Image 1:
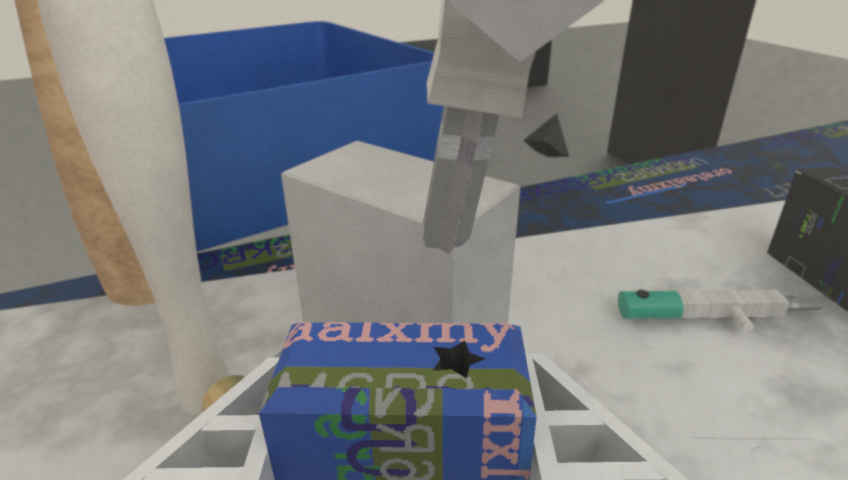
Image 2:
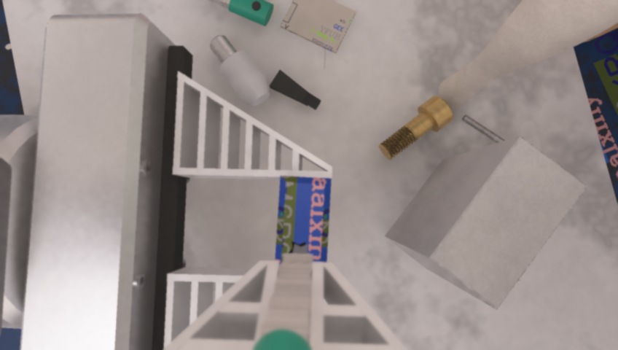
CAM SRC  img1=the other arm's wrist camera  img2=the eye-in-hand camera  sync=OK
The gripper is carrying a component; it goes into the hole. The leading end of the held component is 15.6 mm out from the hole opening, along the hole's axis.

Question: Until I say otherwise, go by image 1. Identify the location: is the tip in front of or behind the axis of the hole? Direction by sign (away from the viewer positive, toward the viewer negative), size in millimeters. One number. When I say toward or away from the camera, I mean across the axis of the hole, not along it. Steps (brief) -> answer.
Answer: Tip at (442, 243), hole at (456, 358)
Gap along the axis ≈ 15.6 mm
Pushed straight in, it lands at (442, 352)
Its miss has a component of 5.9 px away from the viewer
Scale that way ≈ 5.61 px/mm
Offset = 5.9 / 5.61 = 1.1 mm
=> 1.1
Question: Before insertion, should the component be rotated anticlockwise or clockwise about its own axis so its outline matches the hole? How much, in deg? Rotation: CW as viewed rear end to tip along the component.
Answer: 2 degrees clockwise
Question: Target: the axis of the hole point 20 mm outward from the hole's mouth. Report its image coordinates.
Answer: (458, 211)
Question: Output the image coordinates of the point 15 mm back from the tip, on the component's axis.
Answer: (469, 110)
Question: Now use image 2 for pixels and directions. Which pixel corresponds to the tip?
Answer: (301, 251)
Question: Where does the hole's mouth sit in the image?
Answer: (298, 251)
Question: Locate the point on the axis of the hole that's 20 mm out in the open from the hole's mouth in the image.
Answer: (296, 259)
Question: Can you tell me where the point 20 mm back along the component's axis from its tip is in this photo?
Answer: (296, 278)
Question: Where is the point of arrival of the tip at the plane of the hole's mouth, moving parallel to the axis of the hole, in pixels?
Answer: (302, 245)
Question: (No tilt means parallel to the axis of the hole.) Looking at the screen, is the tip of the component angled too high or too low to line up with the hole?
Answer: Too high
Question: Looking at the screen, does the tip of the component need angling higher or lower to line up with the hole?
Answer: Lower
